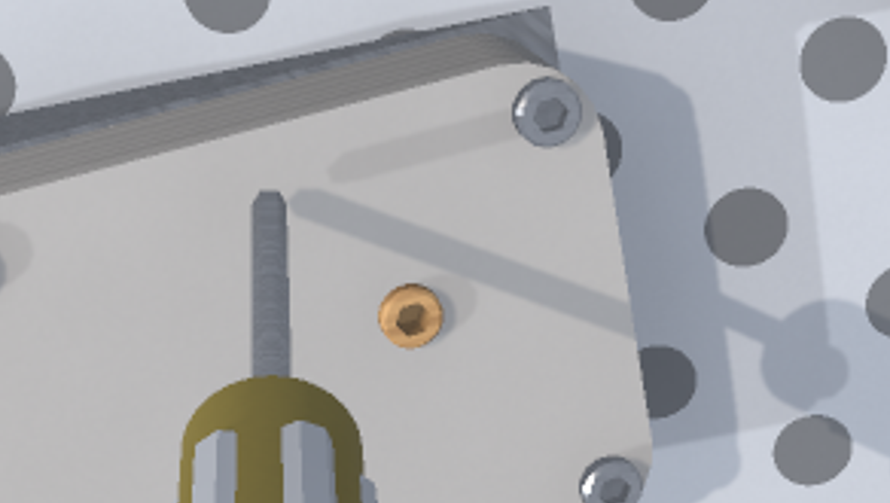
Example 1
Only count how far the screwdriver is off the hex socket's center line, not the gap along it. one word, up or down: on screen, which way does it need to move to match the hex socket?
down
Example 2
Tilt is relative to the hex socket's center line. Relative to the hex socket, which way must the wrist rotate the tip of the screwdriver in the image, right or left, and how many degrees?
Left, 9 degrees
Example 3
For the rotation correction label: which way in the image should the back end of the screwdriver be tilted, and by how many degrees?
Right, 9°
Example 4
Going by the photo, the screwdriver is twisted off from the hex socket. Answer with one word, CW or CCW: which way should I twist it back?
CCW
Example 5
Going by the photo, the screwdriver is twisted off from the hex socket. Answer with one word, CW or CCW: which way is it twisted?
CW
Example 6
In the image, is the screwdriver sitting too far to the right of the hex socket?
No
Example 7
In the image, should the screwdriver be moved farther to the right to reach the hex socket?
Yes
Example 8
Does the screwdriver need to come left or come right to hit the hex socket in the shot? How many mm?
Right, 14 mm
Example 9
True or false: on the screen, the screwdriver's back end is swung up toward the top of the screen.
False
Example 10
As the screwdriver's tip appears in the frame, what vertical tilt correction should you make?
Tip tilted down
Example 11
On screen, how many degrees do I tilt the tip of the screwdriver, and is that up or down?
8°, down
